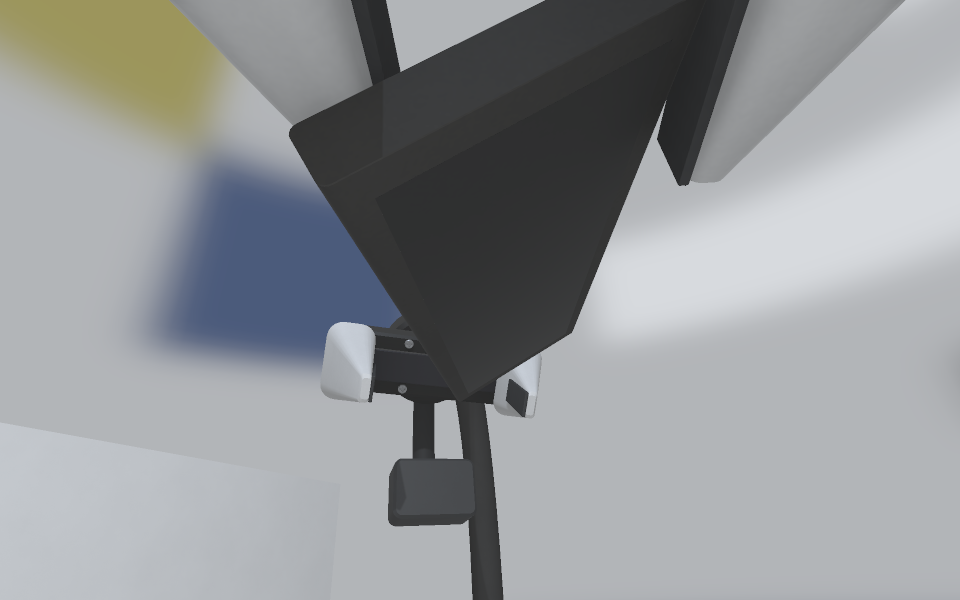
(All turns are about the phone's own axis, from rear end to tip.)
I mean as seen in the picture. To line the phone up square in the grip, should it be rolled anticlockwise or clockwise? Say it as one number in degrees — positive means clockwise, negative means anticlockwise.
28
